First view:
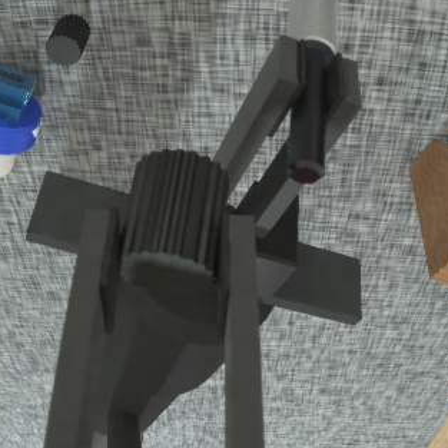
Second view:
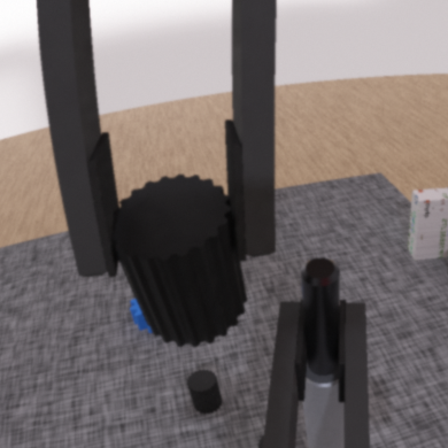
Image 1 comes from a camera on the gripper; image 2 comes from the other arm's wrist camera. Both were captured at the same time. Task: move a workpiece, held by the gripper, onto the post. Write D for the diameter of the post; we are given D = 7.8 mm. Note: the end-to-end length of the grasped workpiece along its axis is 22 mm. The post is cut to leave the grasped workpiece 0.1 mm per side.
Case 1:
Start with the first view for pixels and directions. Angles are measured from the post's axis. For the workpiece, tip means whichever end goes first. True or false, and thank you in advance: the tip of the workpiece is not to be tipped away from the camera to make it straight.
False
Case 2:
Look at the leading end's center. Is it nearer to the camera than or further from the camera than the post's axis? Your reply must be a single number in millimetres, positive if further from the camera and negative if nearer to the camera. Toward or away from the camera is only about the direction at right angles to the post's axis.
4
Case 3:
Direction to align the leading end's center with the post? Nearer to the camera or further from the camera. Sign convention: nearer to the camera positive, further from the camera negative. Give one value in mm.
4
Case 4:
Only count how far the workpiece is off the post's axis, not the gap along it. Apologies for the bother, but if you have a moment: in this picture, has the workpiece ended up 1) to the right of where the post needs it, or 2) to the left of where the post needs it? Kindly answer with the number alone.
2
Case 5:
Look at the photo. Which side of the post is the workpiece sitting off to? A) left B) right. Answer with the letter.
A
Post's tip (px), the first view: [305, 176]
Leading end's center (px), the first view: [182, 176]
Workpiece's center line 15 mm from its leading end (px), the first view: [171, 240]
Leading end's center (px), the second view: [195, 303]
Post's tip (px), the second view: [320, 268]
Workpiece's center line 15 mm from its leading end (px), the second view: [178, 246]
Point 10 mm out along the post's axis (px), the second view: [319, 230]
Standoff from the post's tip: 1 mm
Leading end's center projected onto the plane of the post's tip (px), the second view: [196, 307]
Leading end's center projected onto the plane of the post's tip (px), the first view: [183, 171]
